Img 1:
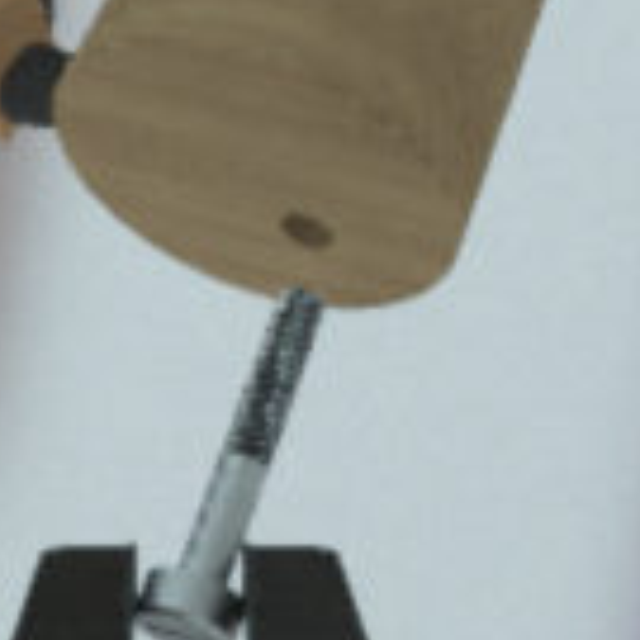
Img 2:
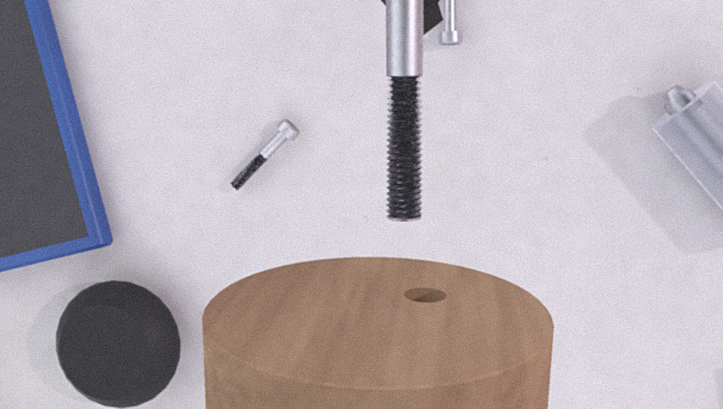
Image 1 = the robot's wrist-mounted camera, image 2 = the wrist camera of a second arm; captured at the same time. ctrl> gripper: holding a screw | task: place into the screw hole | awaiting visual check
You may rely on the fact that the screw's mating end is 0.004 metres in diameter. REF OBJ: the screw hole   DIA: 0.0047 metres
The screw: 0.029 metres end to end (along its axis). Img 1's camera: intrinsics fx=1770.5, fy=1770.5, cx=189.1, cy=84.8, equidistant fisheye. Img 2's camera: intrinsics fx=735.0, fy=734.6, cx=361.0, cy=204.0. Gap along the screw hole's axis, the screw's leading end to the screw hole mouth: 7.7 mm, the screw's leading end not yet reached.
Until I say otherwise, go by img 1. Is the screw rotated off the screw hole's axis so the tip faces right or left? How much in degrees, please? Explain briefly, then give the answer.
Tip at (303, 299)
20 mm back along its center line: (222, 521)
If it were straight, that would be at (211, 521)
The difference has a component of 10.4 px right
At about 13.69 px/mm, that's 10.4 / 13.69 = 0.8 mm
Its back end leans asin(0.8 / 20) = 2° that way, so its tip points left
=> left, 2°
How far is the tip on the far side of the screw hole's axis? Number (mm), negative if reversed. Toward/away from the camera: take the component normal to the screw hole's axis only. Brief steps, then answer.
Img 1: tip at (303, 299), screw hole at (306, 231)
Img 2: tip at (404, 218), screw hole at (425, 294)
Let g be the gap along the axis, d the offset away from img 1's camera, and s the offset to the right in img 1
s ≈ 1.8 mm
In img 1 it looks 5.0 mm out along the axis: 0.86 g + 0.51 d = 5.0
In img 2 it looks -2.5 mm across the axis (right is positive): 0.96 d + 0.29 s = -2.5
Solving: g = 7.7 mm, d = -3.1 mm
=> -3.1
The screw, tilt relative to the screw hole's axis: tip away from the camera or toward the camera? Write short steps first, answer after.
If it were straight, the screw would be seen about 62° from end-on
It's seen about 60° from end-on
Its back end leans 62 - 60 = 2° toward the camera, so its tip points away from the camera
=> away
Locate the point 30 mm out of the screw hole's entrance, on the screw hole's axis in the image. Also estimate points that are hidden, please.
(171, 551)
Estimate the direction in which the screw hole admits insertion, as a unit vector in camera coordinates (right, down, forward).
[0.36, -0.75, 0.55]
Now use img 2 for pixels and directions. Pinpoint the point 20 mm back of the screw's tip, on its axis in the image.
(404, 29)
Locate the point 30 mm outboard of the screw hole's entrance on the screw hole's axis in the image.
(434, 5)
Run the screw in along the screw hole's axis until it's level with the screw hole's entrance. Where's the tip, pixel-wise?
(402, 285)
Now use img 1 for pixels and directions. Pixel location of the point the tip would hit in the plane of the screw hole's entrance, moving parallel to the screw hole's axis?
(334, 221)
